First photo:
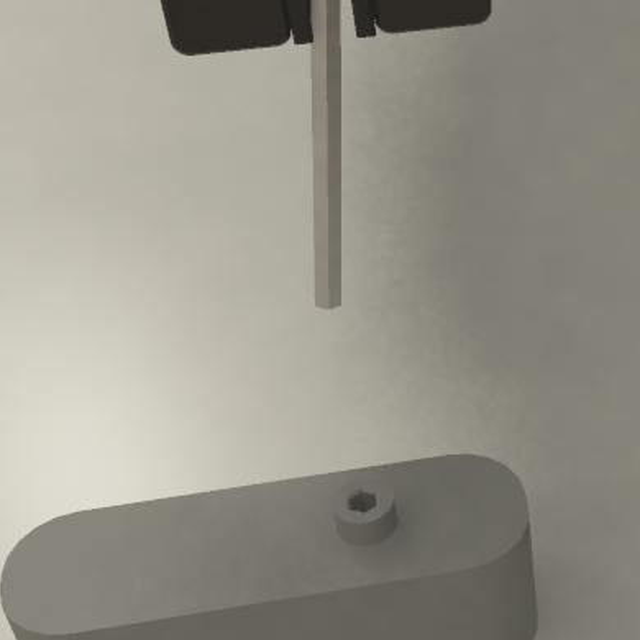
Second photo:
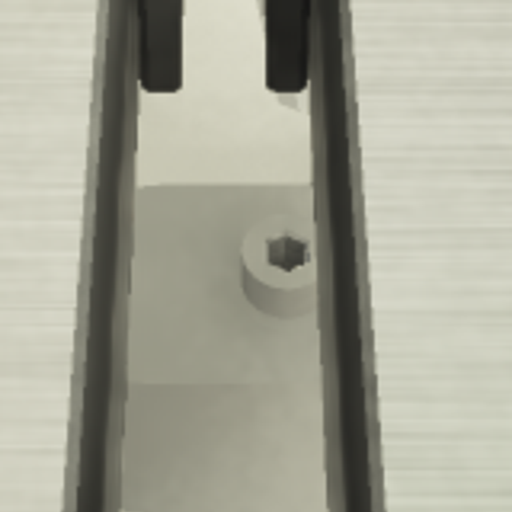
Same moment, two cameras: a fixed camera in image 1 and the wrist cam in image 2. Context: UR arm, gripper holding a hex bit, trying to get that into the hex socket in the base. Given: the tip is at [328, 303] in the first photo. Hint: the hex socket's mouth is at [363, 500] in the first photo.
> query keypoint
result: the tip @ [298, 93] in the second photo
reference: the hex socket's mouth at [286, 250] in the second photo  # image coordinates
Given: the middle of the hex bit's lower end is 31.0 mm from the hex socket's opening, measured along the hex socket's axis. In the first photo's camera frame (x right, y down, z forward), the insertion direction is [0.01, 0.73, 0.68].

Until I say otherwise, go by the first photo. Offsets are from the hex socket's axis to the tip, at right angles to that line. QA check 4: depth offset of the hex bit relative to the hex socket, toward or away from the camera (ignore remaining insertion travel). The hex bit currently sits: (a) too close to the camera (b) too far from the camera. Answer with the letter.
b
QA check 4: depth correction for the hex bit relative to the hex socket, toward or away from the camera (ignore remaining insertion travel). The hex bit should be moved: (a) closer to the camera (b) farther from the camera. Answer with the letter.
a
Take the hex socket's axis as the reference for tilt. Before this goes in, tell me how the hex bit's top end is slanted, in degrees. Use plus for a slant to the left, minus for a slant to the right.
-8°
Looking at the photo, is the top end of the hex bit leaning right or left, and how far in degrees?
Right, 8°
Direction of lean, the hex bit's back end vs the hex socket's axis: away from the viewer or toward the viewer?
Away
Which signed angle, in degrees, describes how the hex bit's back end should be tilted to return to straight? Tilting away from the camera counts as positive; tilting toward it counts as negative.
-6°
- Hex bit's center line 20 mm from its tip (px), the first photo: [326, 166]
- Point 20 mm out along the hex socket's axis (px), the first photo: [343, 397]
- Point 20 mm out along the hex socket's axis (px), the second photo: [291, 117]
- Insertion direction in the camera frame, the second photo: [0.00, 0.76, 0.64]
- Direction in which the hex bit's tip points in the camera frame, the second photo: [0.14, 0.68, 0.72]
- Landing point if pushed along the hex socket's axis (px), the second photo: [290, 308]
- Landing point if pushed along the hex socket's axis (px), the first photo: [358, 468]
